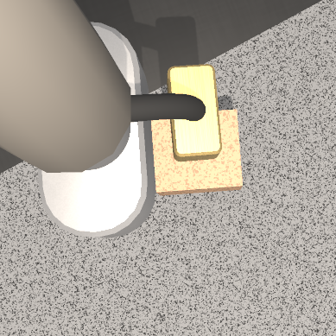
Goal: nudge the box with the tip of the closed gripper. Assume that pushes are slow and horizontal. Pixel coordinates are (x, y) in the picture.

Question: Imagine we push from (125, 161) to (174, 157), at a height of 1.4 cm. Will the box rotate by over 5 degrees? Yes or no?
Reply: No
